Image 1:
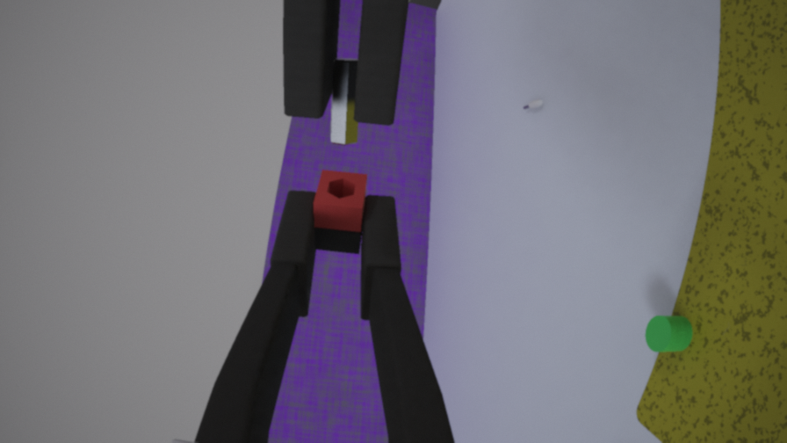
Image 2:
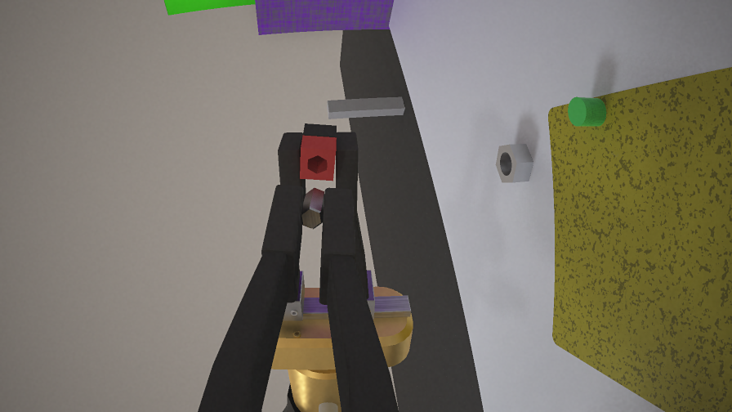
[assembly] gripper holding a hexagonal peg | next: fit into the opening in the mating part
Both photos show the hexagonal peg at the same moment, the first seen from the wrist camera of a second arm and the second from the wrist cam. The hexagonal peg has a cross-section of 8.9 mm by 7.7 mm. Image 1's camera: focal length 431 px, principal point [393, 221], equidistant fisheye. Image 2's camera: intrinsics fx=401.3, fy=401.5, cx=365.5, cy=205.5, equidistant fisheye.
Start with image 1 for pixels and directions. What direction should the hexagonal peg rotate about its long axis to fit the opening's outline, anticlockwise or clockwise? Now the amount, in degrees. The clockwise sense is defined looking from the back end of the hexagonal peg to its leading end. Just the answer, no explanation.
Clockwise, 12°
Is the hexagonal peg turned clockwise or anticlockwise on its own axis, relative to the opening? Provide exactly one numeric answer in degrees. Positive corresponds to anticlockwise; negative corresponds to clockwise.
12
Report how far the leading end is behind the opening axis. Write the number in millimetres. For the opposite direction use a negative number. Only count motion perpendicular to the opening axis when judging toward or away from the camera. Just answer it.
-2.4
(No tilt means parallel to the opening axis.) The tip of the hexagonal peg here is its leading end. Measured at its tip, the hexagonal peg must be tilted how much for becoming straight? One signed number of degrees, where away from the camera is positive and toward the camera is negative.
+20°
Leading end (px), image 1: [343, 141]
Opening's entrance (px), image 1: [341, 188]
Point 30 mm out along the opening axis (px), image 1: [344, 111]
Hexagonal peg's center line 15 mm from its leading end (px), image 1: [345, 92]
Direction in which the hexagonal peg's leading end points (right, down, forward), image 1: [-0.08, 0.90, 0.43]
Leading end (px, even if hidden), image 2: [315, 197]
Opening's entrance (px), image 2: [317, 164]
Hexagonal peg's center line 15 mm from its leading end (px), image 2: [313, 209]
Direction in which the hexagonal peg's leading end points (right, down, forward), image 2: [-0.05, -0.34, 0.94]
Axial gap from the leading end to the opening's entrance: 20.7 mm
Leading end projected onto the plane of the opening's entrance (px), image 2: [318, 169]
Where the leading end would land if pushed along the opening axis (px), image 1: [341, 193]
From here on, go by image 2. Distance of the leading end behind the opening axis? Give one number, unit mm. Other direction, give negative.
2.4
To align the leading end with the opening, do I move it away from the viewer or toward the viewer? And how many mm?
Toward, 2.4 mm
